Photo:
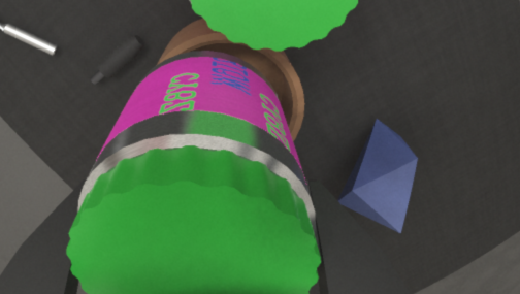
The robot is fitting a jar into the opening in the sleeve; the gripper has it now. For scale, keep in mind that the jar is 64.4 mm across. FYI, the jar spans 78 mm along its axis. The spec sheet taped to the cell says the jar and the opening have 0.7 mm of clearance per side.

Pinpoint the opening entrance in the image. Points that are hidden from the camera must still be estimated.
(224, 112)
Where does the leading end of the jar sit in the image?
(205, 123)
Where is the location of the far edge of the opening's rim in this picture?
(221, 168)
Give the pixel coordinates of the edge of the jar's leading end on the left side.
(134, 121)
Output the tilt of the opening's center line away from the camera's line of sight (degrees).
26 deg
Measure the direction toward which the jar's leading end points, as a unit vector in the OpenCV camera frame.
[0.00, -0.52, 0.85]
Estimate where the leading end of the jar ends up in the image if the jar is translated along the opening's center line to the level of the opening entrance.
(206, 104)
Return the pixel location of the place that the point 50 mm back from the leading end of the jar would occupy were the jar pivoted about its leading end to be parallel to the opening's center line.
(197, 204)
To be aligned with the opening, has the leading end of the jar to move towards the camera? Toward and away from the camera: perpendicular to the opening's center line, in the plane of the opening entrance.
No
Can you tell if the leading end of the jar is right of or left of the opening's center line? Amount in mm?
Left, 8 mm
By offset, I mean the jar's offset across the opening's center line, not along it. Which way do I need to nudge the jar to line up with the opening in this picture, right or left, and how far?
Right, 8 mm
